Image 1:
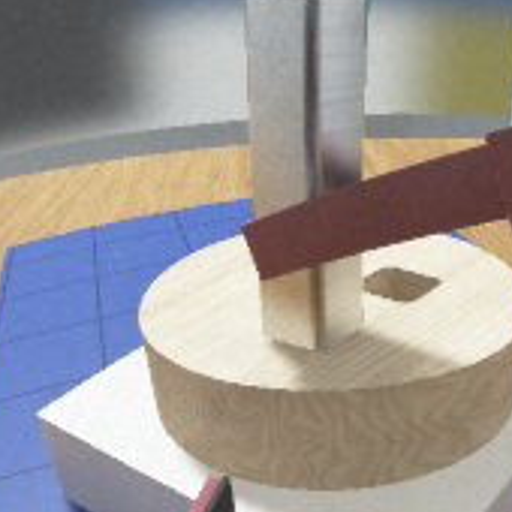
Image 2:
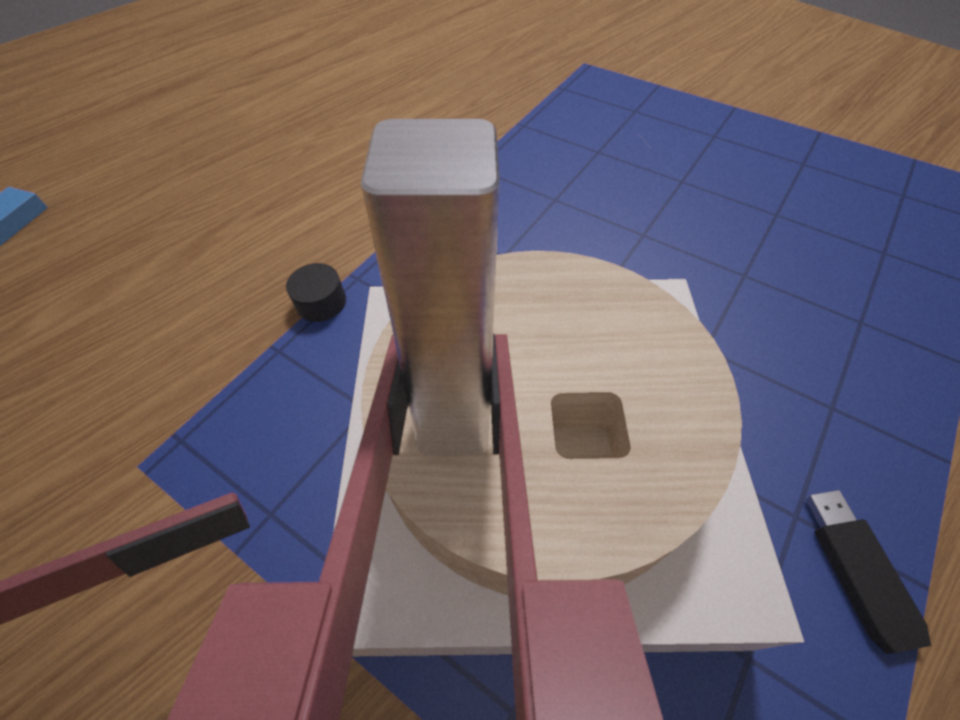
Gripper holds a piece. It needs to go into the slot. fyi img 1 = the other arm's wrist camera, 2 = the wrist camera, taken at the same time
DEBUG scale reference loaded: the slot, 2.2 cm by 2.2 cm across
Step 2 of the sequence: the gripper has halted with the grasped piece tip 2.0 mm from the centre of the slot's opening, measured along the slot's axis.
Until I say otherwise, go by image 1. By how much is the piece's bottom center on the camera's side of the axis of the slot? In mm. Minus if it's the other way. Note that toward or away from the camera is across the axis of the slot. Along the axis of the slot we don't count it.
33.3
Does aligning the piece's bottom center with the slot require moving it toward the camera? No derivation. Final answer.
No
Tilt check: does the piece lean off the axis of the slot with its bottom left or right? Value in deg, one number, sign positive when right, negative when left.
1.0
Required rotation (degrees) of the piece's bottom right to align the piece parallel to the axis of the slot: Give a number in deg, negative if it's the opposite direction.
-1.0
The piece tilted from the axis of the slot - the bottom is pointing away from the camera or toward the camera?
Toward
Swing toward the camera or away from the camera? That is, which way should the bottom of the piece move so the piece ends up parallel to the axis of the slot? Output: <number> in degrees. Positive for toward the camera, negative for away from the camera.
-2.7
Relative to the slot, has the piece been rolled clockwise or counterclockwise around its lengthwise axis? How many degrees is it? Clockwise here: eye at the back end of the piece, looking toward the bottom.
0.0°
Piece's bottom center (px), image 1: (313,329)
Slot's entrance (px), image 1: (397,283)
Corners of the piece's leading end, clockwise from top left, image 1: (260,336), (307,309), (365,324), (320,353)
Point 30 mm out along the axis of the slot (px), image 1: (401,189)
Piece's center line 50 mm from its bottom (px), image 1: (306,138)
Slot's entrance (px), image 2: (589,424)
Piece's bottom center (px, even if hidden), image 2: (453,423)
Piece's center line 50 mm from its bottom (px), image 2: (444,310)
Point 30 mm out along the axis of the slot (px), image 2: (608,369)
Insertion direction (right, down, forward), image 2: [0.02, 0.56, 0.83]
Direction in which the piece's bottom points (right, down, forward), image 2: [-0.01, 0.59, 0.81]
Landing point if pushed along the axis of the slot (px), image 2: (453,426)
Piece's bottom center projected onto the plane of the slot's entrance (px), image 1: (313,336)
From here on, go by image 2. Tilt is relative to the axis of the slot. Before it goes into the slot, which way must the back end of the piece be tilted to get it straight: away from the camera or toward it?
The back end must be tilted 2.6° toward the camera.
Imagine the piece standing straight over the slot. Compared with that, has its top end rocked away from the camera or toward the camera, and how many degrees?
Away from the camera, 2.6 degrees.
